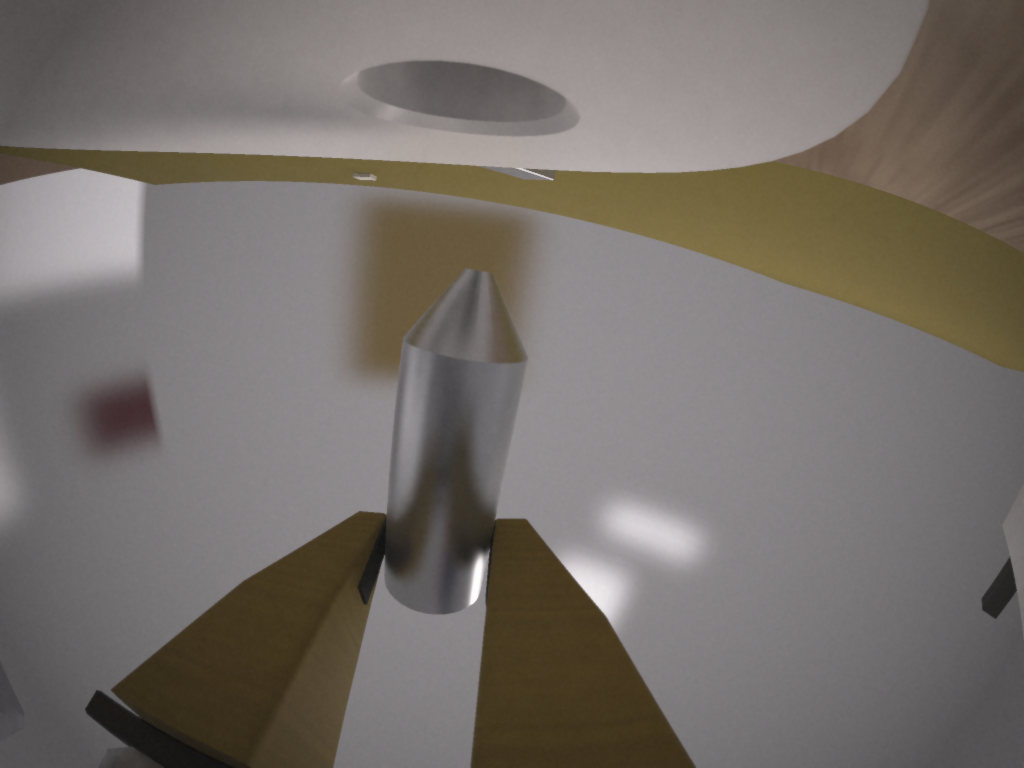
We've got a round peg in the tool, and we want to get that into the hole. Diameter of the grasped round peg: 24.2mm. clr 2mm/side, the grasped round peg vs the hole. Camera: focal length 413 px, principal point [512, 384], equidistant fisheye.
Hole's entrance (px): [458, 106]
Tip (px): [479, 270]
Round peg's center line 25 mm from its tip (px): [457, 397]
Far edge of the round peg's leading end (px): [478, 270]
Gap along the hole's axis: 24.4 mm
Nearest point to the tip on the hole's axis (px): [434, 279]
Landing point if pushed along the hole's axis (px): [497, 143]
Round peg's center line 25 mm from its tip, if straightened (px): [464, 394]
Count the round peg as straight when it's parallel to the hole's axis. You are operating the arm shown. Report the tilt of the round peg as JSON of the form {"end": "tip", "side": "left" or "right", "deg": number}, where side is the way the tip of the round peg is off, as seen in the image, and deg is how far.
{"end": "tip", "side": "right", "deg": 3.0}
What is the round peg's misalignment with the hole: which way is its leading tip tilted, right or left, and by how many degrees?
Right, 3.0 degrees
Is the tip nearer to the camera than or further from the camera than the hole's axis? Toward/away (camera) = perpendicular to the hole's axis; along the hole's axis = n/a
Further
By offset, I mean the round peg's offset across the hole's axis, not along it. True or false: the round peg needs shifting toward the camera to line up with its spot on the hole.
True
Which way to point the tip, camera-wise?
Toward the camera.
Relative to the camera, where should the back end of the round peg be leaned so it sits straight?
Away from the camera
